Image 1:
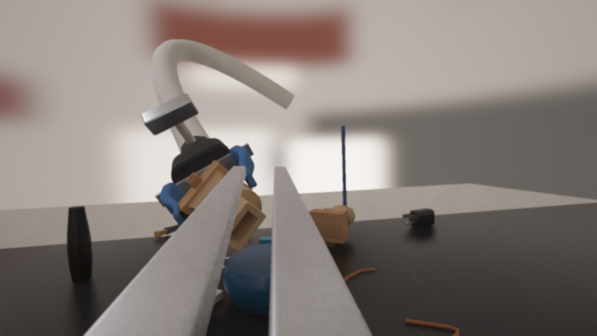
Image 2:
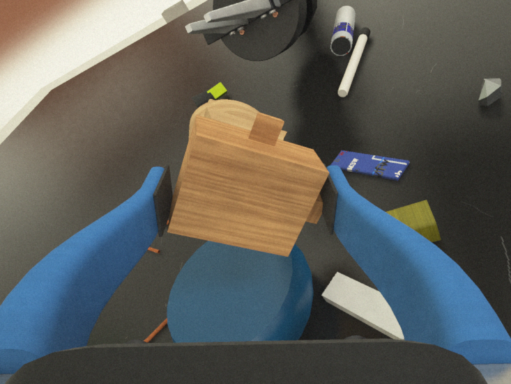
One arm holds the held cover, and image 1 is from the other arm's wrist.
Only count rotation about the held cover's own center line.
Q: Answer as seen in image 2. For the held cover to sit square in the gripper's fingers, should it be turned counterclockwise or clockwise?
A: Counterclockwise
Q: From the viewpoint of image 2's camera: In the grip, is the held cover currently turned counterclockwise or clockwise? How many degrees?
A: Clockwise, 20 deg
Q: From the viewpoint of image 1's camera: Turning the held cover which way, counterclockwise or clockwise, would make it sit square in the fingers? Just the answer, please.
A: Clockwise
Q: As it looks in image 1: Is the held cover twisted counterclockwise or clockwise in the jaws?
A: Counterclockwise
